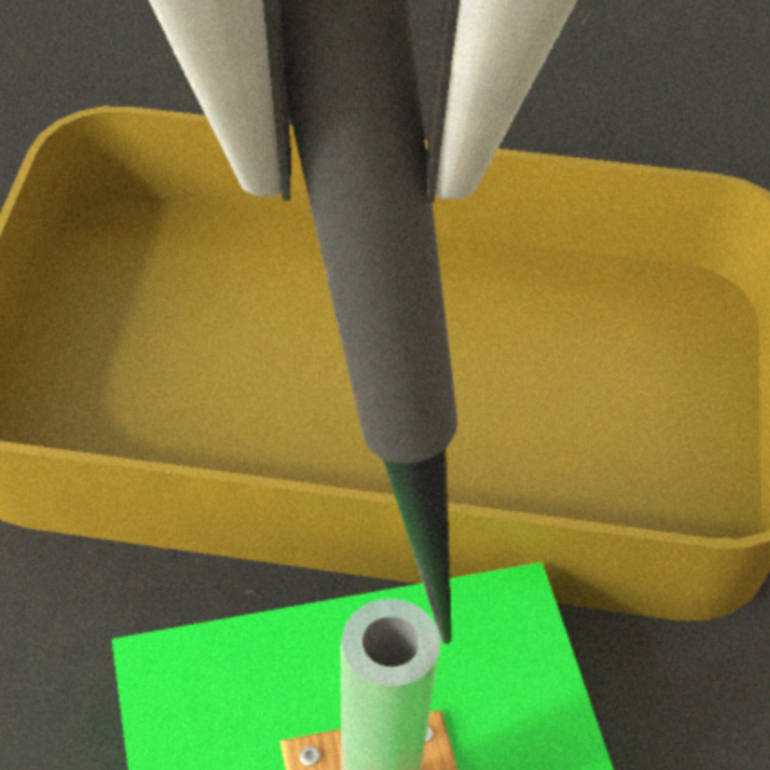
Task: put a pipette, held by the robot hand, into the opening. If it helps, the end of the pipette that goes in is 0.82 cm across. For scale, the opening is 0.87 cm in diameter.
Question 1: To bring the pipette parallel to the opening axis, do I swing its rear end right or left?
Right
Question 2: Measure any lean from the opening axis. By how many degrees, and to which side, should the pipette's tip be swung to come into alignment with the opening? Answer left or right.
9 degrees, left
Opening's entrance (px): (390, 641)
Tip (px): (446, 639)
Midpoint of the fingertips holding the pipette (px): (358, 178)
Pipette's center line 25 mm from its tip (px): (431, 550)
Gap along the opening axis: 1.2 mm
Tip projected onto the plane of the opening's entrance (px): (446, 642)
